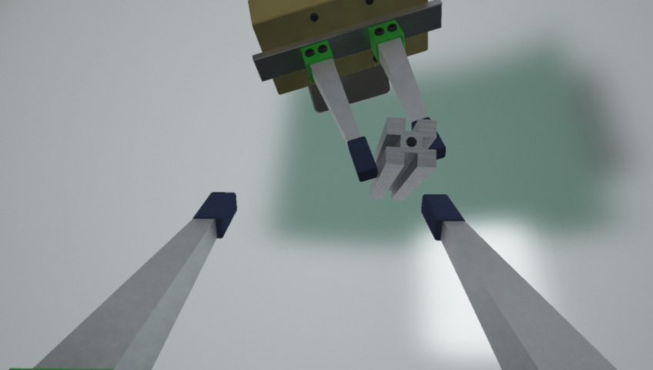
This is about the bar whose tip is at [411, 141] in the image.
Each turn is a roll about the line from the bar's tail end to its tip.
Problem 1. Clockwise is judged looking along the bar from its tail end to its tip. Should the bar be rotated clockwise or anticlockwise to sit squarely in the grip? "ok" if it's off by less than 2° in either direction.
Clockwise

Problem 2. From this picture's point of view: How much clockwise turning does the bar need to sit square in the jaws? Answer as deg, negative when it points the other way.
-20

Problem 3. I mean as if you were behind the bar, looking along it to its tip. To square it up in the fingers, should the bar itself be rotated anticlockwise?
No

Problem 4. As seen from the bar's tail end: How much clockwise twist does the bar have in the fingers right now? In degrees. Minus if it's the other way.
-20
